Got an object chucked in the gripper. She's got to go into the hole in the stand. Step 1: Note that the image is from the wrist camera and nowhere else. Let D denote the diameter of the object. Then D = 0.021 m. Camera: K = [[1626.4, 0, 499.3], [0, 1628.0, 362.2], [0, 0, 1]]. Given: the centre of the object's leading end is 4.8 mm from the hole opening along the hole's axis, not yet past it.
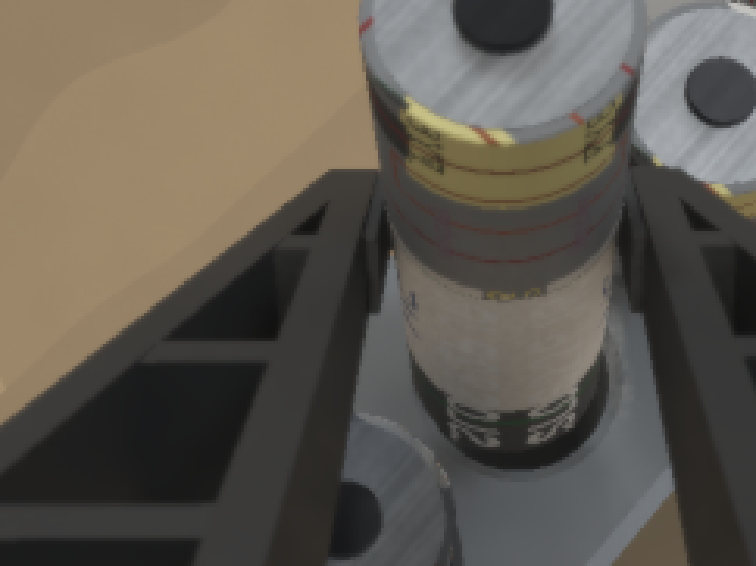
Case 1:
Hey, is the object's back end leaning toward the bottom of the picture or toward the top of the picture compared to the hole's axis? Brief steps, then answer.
Tip at (505,364)
50 mm back along its center line: (503,148)
If it were straight, that would be at (540,219)
The difference has a component of 72.4 px toward the top of the picture
At about 11.35 px/mm, that's 72.4 / 11.35 = 6.4 mm
Its back end leans asin(6.4 / 50) = 7° that way, so its tip points toward the bottom of the picture
Answer: Up
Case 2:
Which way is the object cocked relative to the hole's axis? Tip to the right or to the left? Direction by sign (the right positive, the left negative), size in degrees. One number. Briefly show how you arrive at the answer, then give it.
Tip at (505,364)
50 mm back along its center line: (503,148)
If it were straight, that would be at (540,219)
The difference has a component of 35.6 px to the left
At about 11.99 px/mm, that's 35.6 / 11.99 = 3.0 mm
Its back end leans asin(3.0 / 50) = 3° that way, so its tip points to the right
Answer: 3
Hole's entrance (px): (517,376)
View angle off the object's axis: 21°
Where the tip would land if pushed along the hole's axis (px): (503,374)
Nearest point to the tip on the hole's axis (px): (520,366)
